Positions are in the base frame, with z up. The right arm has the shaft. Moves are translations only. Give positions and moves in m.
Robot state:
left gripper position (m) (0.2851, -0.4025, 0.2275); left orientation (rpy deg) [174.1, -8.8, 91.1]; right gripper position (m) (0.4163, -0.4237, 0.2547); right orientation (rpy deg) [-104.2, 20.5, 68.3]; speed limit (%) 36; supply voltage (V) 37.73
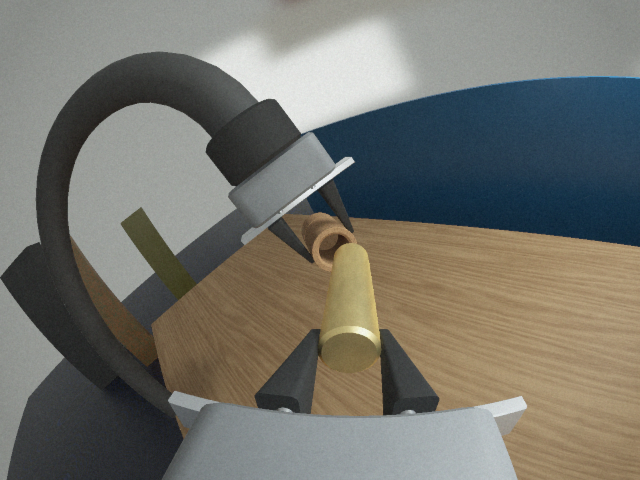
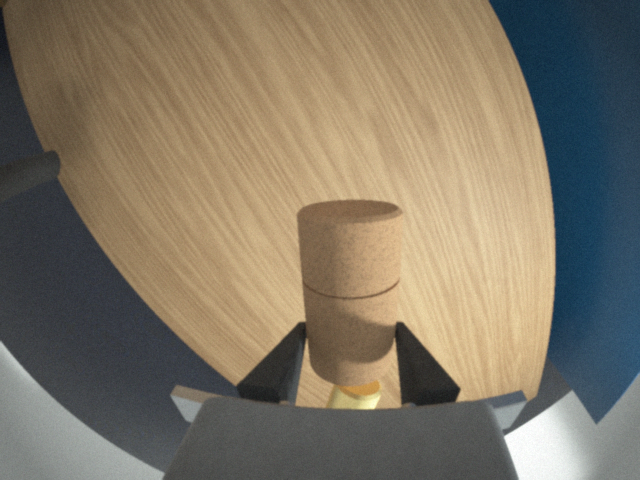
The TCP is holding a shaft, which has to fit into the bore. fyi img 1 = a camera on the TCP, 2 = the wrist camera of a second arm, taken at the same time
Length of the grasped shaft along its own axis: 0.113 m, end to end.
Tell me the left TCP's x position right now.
0.2851 m
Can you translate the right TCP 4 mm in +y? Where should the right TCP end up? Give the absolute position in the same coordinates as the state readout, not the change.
(0.4163, -0.4197, 0.2547)
